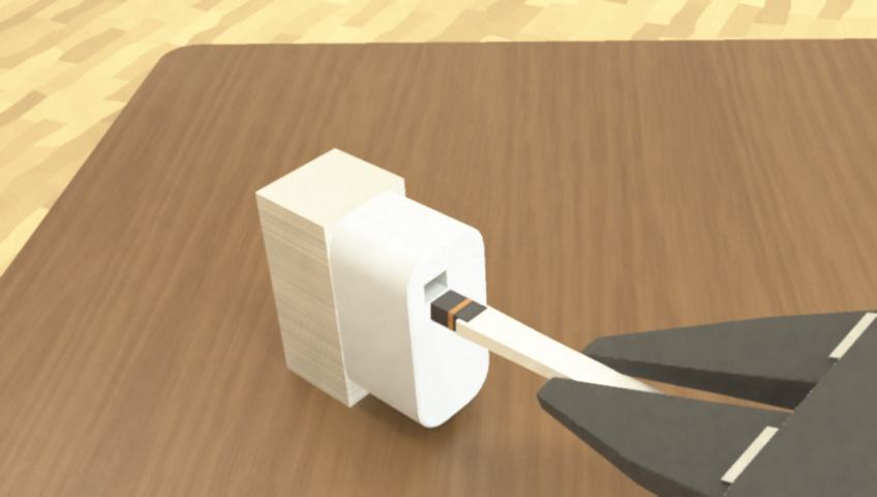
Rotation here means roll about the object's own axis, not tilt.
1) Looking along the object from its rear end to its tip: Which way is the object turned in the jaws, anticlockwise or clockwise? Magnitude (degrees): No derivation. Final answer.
Clockwise, 8.5°
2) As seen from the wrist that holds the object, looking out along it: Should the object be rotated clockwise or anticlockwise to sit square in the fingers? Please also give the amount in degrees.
Anticlockwise, 8.5°
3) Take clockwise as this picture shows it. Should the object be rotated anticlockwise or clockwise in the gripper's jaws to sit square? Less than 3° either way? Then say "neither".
Anticlockwise
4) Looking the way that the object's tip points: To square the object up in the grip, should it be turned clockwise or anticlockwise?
Anticlockwise
